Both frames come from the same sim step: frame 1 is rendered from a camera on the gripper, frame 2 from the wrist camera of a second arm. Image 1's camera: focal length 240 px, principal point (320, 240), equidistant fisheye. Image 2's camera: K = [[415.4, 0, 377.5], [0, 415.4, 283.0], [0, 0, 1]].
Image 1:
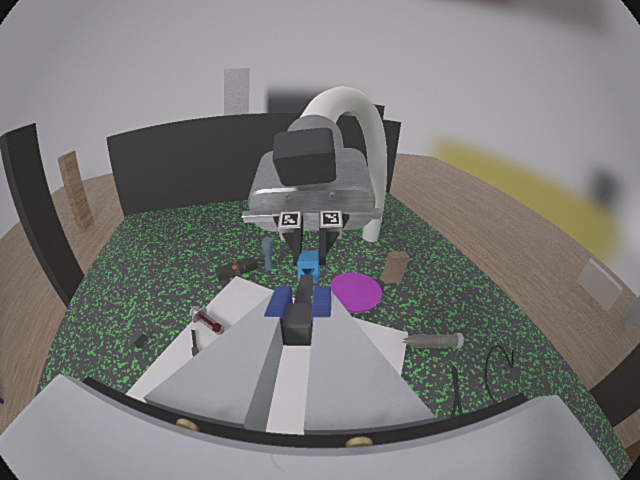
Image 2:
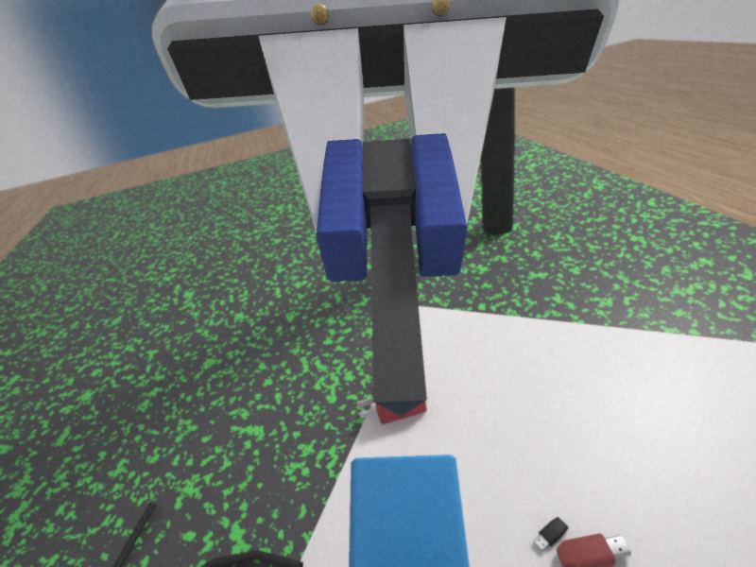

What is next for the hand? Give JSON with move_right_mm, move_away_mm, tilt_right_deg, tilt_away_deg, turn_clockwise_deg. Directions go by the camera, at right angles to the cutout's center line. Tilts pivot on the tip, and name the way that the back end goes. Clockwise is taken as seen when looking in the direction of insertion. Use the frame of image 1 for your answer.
{"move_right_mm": 0.0, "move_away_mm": 0.0, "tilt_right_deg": 0, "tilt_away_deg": 1, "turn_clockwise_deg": 0}
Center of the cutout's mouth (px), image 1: (308, 272)
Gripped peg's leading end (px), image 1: (307, 277)
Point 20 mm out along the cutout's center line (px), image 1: (305, 286)
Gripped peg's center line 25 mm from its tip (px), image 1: (304, 297)
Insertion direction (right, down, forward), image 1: [0.02, -0.25, 0.97]
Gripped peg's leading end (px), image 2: (400, 406)
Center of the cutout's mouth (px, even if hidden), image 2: (403, 469)
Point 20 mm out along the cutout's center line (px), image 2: (396, 338)
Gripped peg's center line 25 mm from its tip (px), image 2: (393, 272)
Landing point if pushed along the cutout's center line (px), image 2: (403, 469)
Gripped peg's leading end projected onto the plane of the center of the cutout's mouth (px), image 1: (308, 272)
